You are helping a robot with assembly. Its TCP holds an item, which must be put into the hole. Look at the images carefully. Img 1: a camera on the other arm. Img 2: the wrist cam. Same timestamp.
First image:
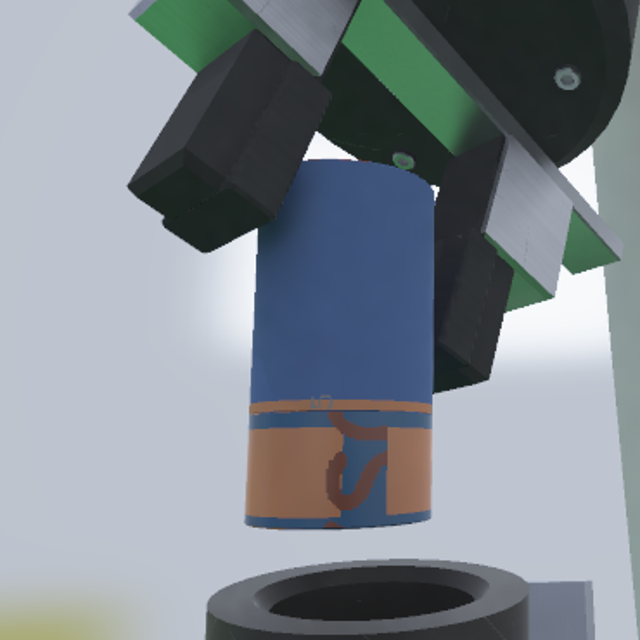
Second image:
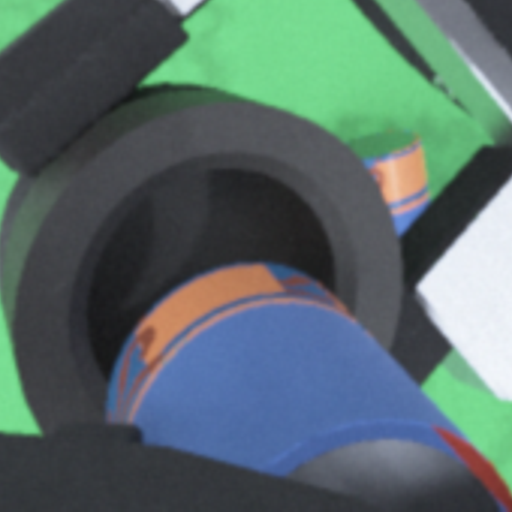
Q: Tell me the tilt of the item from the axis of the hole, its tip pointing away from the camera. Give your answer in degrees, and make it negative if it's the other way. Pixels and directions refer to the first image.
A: -3

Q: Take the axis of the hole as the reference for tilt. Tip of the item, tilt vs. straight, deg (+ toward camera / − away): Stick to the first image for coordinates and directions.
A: 3°
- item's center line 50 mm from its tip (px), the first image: (349, 189)

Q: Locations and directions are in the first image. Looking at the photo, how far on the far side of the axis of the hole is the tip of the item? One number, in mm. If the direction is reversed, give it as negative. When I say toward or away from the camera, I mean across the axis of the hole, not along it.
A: 6
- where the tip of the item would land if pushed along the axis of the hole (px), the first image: (339, 581)
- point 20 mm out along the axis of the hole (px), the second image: (260, 340)
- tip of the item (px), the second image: (237, 391)

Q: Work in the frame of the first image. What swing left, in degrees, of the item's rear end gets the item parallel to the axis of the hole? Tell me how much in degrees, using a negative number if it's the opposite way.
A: 0
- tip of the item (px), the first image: (340, 521)
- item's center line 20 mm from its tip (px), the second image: (275, 461)
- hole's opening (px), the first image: (375, 589)
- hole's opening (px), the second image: (219, 298)
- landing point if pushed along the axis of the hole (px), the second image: (222, 371)
